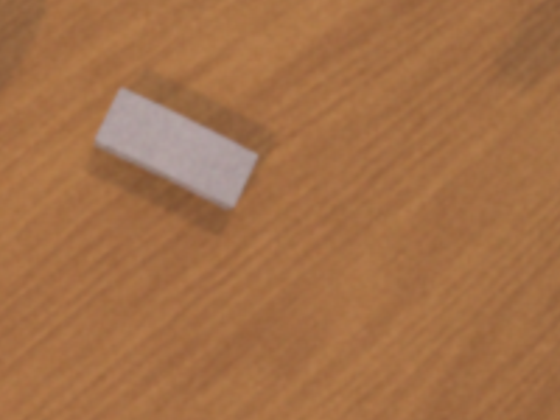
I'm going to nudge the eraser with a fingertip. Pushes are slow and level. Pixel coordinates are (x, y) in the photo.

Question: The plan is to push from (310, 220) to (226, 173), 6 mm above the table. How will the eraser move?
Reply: It slides along with almost no turn.
